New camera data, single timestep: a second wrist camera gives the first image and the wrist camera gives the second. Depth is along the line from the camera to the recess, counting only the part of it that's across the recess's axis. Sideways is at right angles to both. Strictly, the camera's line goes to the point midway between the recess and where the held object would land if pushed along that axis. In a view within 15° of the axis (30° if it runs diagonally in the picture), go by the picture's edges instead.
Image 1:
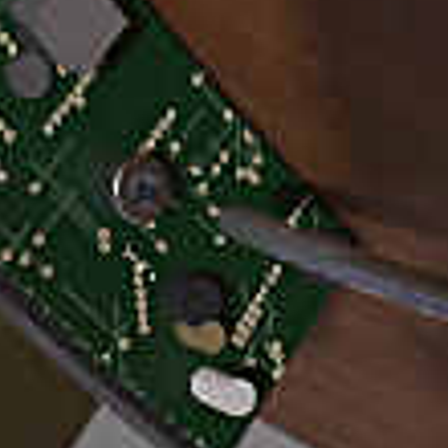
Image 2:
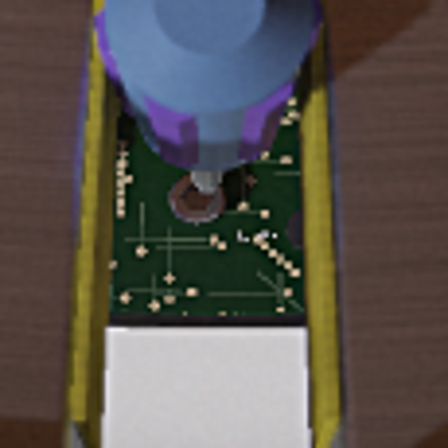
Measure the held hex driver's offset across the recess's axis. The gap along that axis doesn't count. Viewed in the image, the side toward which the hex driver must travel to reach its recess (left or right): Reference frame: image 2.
Left
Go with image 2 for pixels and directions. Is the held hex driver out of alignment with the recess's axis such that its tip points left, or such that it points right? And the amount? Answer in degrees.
Left, 1°
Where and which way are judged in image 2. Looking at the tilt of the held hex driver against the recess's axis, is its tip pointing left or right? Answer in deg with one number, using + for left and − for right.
1
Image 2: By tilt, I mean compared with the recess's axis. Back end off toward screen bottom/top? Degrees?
Toward screen bottom, 3°
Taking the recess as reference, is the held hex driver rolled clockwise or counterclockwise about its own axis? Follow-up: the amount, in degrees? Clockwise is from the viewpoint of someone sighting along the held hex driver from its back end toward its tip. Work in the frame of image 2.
Can't tell exactly from this view: probably between 10° clockwise and 22° counterclockwise. I'd look again from closer, or from another side.
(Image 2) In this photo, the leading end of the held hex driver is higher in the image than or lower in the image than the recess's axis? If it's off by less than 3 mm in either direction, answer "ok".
ok
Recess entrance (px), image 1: (143, 190)
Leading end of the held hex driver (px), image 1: (229, 220)
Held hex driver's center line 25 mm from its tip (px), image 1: (380, 276)
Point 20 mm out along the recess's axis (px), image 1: (246, 222)
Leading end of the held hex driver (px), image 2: (207, 180)
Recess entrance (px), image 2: (197, 197)
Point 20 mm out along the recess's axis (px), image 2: (192, 179)
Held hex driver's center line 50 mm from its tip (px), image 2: (208, 138)
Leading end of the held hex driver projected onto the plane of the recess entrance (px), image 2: (210, 193)
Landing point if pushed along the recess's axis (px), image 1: (156, 197)
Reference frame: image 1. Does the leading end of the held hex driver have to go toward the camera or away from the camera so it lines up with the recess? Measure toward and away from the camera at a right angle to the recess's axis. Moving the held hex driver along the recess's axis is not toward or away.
Toward
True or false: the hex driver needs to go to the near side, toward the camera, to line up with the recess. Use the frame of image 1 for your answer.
True
